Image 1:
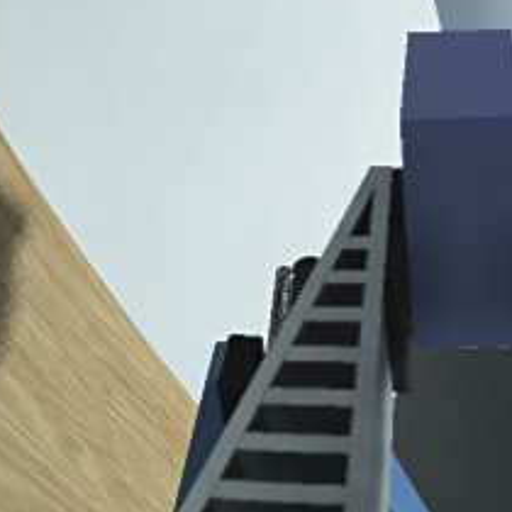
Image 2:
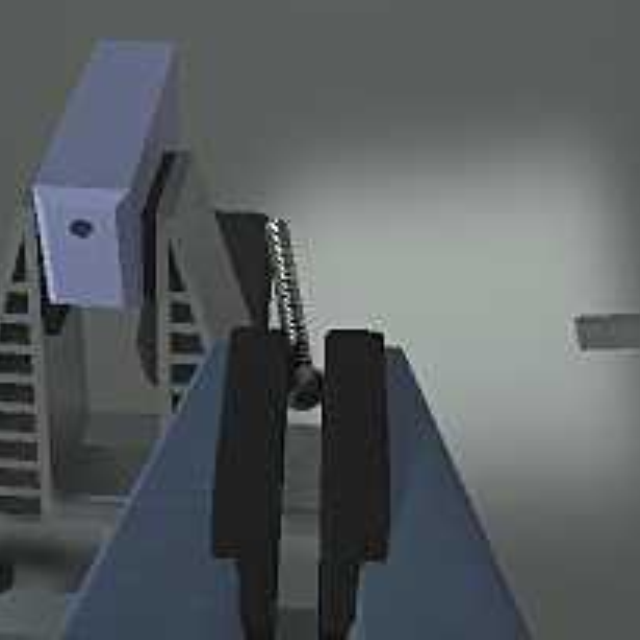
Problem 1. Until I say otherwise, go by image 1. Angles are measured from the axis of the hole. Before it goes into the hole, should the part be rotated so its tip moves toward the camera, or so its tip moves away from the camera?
It should be rotated so its tip moves away from the camera.
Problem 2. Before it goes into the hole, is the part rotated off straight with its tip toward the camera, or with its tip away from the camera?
It's rotated with its tip toward the camera.
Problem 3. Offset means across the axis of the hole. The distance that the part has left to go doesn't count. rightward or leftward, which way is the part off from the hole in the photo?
leftward
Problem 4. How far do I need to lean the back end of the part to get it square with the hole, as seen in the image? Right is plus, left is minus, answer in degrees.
12.3°
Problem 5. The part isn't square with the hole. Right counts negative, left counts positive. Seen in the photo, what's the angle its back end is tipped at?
12.3°
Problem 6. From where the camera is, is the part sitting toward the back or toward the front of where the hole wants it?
back
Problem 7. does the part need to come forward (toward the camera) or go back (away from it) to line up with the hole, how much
forward, 12.9 mm
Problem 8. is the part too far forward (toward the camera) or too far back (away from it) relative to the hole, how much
too far back, 12.9 mm
